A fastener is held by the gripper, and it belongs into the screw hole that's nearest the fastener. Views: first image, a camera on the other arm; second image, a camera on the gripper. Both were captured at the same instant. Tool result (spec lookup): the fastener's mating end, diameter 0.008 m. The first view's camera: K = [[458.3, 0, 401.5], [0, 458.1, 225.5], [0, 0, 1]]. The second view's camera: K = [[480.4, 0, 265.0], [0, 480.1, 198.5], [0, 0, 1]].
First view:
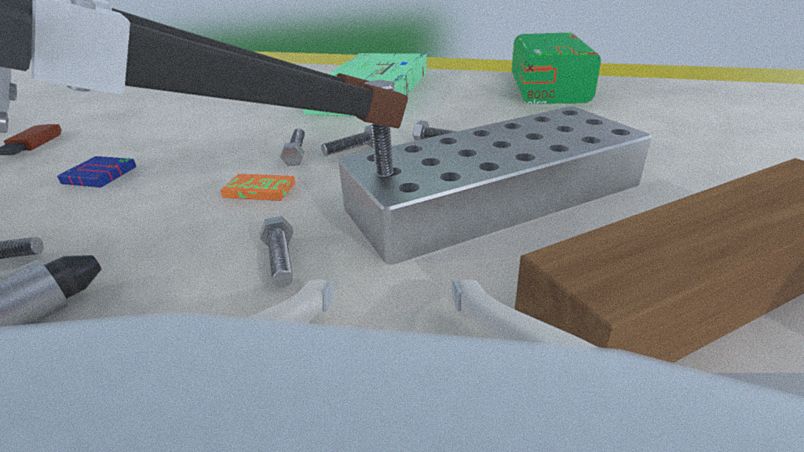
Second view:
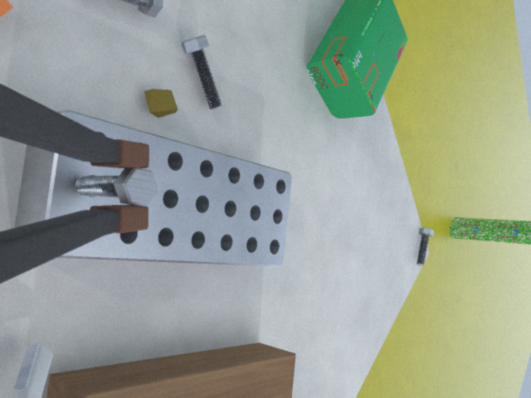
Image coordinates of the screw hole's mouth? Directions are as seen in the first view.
(391, 171)

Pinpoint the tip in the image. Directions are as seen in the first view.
(384, 172)

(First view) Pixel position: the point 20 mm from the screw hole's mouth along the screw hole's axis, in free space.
(388, 127)

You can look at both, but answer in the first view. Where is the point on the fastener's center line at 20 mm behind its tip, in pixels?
(381, 128)

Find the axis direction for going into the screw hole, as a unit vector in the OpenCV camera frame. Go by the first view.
[0.05, 0.85, 0.53]

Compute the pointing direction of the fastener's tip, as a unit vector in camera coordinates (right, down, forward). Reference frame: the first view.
[0.05, 0.85, 0.53]

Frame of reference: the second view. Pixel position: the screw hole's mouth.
(92, 186)

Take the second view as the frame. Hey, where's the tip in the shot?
(84, 185)

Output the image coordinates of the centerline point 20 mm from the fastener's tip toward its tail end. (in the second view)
(112, 186)

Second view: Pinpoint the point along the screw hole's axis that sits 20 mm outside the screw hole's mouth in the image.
(120, 186)

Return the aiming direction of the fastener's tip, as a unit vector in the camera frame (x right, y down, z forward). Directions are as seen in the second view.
[-0.75, -0.03, 0.66]

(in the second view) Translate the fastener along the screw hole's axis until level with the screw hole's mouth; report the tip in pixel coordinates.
(84, 185)

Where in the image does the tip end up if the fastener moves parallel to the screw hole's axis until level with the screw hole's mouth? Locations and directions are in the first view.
(384, 173)

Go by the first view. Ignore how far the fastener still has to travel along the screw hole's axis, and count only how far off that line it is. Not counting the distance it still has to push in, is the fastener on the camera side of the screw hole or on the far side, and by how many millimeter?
On the camera side, 1.8 mm.

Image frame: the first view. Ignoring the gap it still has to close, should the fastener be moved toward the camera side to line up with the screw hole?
No
